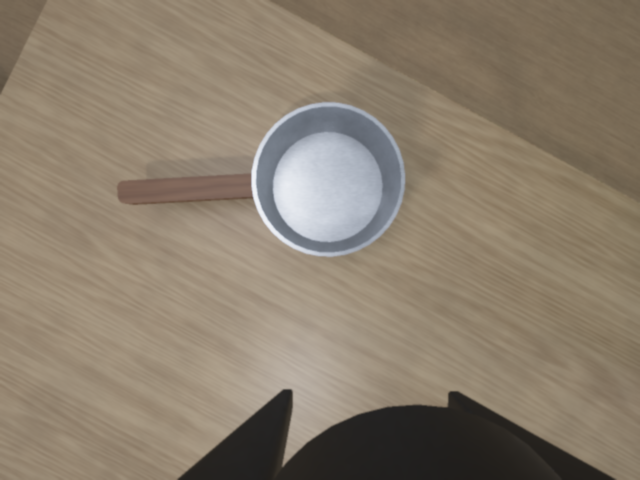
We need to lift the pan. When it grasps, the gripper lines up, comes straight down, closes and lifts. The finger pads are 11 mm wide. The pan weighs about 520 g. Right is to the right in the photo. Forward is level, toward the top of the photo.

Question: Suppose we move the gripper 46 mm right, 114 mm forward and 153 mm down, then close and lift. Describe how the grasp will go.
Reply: It swings in the fingers, since they grip too far from its center of mass.

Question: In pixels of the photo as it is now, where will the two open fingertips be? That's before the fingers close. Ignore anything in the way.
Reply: (357, 193) and (431, 193)

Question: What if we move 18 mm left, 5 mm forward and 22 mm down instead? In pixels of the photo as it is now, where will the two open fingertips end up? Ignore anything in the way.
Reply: (264, 367) and (397, 368)

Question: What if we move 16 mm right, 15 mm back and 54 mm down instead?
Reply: (326, 375) and (437, 376)

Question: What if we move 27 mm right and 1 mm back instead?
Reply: (350, 401) and (506, 403)

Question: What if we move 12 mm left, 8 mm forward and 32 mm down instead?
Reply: (277, 354) and (403, 356)

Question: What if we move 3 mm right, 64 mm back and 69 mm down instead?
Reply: (308, 434) and (410, 435)

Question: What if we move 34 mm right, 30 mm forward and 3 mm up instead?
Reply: (368, 337) and (529, 339)

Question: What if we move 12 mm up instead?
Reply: (289, 415) and (459, 417)
